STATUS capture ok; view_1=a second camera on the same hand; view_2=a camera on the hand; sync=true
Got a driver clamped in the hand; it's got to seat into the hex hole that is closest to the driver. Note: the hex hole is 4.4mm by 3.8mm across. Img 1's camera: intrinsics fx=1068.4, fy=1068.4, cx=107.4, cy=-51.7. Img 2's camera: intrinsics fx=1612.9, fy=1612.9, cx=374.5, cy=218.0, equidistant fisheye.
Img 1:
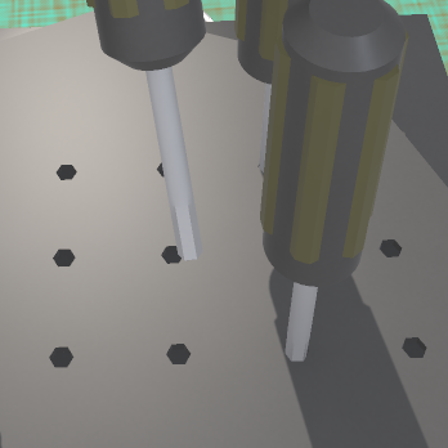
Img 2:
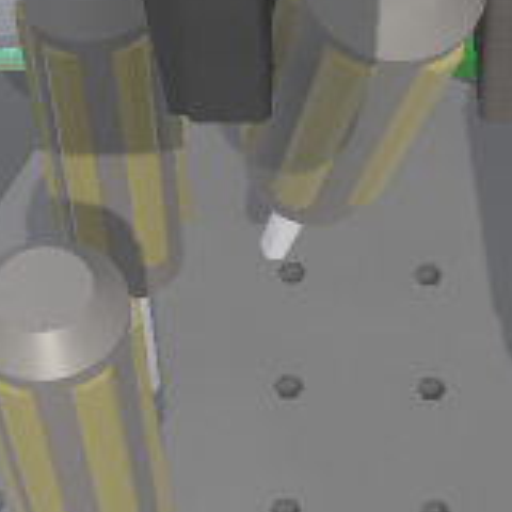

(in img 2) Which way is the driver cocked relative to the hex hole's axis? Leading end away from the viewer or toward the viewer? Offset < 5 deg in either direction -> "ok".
away
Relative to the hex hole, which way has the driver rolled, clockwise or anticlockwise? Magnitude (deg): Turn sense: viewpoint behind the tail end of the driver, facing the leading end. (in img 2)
1 deg clockwise
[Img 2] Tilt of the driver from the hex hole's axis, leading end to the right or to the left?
left
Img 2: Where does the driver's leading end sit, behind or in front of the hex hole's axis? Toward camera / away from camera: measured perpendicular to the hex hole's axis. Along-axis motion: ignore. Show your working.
Img 2: leading end at [274, 246], hex hole at [288, 386]
Img 1: leading end at [190, 254], hex hole at [178, 354]
Let g be the gap along the axis, d the offset away from img 2's camera, and s the offset to the right in img 2
s ≈ -1.7 mm
In img 2 it looks 17.9 mm out along the axis: 0.51 g + 0.86 d + 0.01 s = 17.9
In img 1 it looks 14.5 mm out along the axis: 0.47 g - 0.88 d - 0.09 s = 14.5
Solving: g = 32.9 mm, d = 1.3 mm
Answer: behind
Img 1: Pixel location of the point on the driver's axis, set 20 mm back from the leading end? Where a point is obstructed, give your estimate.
[171, 142]
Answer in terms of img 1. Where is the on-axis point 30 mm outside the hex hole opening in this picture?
[179, 257]
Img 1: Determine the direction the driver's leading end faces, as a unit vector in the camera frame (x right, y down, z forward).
[0.17, 0.93, 0.34]
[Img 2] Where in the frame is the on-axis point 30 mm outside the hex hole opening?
[288, 267]
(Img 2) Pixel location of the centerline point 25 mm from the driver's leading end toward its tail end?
[299, 190]
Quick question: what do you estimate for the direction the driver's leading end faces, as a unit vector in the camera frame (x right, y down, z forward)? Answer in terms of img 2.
[-0.17, 0.27, 0.95]
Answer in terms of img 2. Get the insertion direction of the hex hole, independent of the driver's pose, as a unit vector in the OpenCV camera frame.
[-0.04, 0.60, 0.80]
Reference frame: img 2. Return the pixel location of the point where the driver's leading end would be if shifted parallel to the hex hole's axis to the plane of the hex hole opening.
[277, 378]
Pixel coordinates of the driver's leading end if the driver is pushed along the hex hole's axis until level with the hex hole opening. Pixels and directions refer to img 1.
[188, 360]
